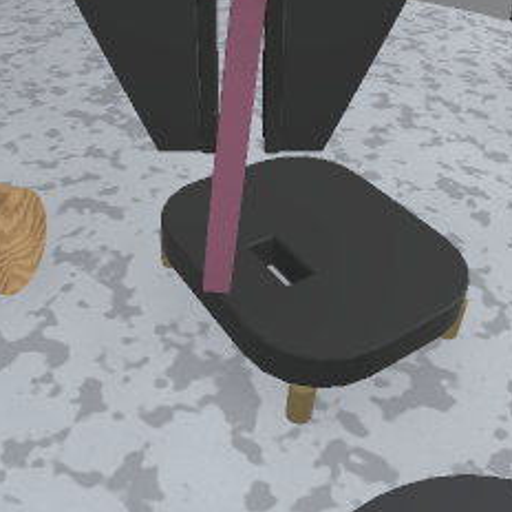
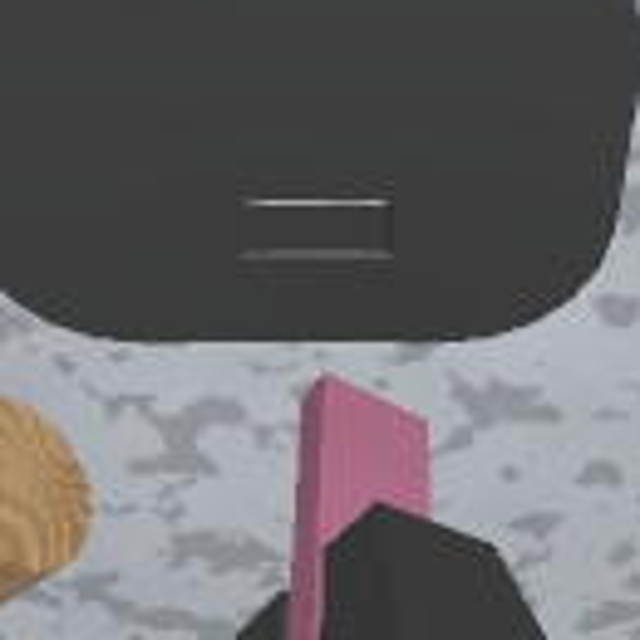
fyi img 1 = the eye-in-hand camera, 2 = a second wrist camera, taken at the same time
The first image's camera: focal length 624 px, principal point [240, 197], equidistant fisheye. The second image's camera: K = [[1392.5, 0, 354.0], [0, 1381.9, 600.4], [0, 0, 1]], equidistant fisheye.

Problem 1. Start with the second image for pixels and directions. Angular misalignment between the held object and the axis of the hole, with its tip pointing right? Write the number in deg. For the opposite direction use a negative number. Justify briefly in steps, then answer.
Tip at [365, 410]
10 mm back along its center line: [364, 480]
If it were straight, that would be at [364, 488]
The difference has a component of 0.8 px left
At about 10.63 px/mm, that's 0.8 / 10.63 = 0.1 mm
Its tail end leans asin(0.1 / 10) = 1° that way, so its tip points right
Answer: 1
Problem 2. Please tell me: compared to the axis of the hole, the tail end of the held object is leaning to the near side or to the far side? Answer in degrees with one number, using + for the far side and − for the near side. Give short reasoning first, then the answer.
If it were straight, the held object would be seen about 48° from end-on
It's seen about 42° from end-on
Its tail end leans 48 - 42 = 6° to the near side, so its tip points to the far side
Answer: -6
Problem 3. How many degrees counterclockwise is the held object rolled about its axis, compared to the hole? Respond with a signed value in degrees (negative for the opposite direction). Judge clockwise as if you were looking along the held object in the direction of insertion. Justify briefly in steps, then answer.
Across its tip, its midline runs from [312, 386] to [415, 433]
Matched to the hole, that would run from [304, 409] to [425, 411]
So it's rolled about 32° clockwise
Answer: -32
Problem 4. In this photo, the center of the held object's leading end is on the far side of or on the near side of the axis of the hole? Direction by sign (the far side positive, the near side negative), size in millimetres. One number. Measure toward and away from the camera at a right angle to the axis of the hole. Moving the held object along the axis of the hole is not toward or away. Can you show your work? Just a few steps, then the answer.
The second image: tip at [365, 410], hole at [314, 229]
The first image: tip at [217, 270], hole at [280, 258]
Let g be the gap along the axis, d the offset away from the second image's camera, and s the offset to the right in the second image
s ≈ 5.2 mm
In the second image it looks 17.8 mm out along the axis: 0.65 g + 0.76 d - 0.02 s = 17.8
In the first image it looks -2.8 mm out along the axis: 0.78 g - 0.37 d - 0.51 s = -2.8
Solving: g = 7.8 mm, d = 16.9 mm
Answer: 16.9
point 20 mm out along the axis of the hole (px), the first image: [286, 171]
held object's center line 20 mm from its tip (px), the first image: [228, 166]
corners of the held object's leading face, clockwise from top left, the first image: [205, 249], [230, 251], [229, 293], [202, 290]
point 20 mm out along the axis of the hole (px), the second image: [308, 382]
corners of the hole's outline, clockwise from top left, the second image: [240, 205], [388, 205], [387, 254], [244, 254]
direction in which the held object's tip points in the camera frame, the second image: [0.01, -0.76, 0.65]
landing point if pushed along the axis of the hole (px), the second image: [365, 354]
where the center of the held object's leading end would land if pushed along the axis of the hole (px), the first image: [217, 303]
